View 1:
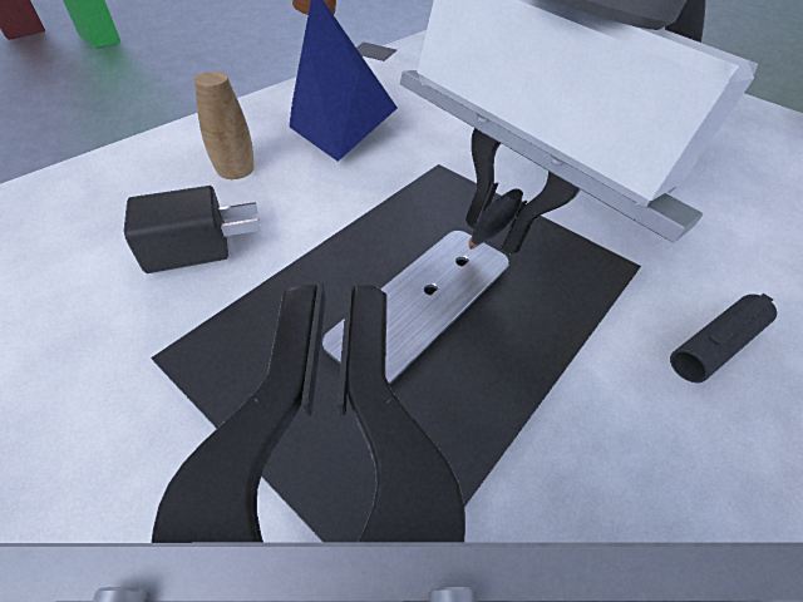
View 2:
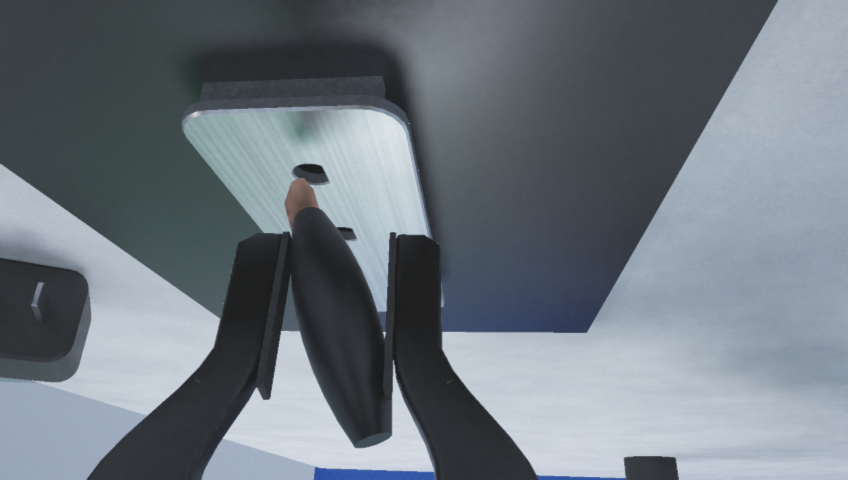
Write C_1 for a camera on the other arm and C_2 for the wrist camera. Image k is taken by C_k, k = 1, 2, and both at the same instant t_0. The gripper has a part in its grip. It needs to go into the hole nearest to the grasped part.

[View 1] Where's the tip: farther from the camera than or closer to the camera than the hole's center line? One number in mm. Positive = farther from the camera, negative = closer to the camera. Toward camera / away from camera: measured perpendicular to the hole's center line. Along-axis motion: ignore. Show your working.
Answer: View 1: tip at [471, 247], hole at [462, 261]
View 2: tip at [299, 183], hole at [313, 174]
Let g be the gap along the axis, d the offset away from view 1's camera, and s the offset to the right in view 1
s ≈ 2.7 mm
In view 1 it looks 7.2 mm out along the axis: 0.72 g + 0.7 d - 0.01 s = 7.2
In view 2 it looks 1.6 mm out along the axis: 0.87 g - 0.34 d - 0.36 s = 1.6
Solving: g = 5.0 mm, d = 5.2 mm
Answer: 5.2

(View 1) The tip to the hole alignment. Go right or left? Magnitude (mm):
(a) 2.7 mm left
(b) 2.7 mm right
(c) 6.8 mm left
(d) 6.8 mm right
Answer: a

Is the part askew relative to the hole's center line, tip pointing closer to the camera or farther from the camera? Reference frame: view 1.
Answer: Farther

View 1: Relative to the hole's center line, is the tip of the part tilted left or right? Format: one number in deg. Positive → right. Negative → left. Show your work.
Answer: Tip at [471, 247]
30 mm back along its center line: [503, 209]
If it were straight, that would be at [482, 194]
The difference has a component of 23.3 px right
At about 2.45 px/mm, that's 23.3 / 2.45 = 9.5 mm
Its tail end leans asin(9.5 / 30) = 18° that way, so its tip points left
Answer: -18

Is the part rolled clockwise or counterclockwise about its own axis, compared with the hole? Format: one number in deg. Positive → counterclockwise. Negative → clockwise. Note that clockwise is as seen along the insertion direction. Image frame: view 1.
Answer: -7
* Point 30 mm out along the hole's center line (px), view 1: [472, 210]
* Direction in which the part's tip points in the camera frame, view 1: [-0.31, 0.44, 0.84]
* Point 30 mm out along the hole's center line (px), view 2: [291, 353]
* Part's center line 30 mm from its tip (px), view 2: [352, 367]
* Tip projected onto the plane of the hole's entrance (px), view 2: [303, 155]
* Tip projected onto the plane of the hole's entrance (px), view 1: [470, 254]
